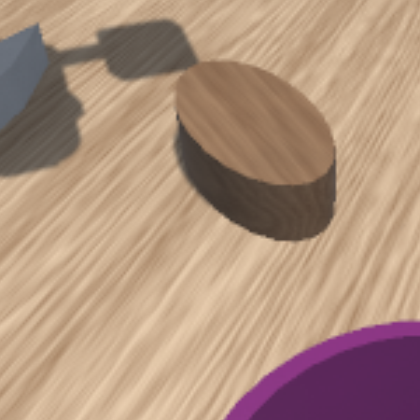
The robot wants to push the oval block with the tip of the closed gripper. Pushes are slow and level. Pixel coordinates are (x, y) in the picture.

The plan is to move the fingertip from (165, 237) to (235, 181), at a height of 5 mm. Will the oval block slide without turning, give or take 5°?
Yes.
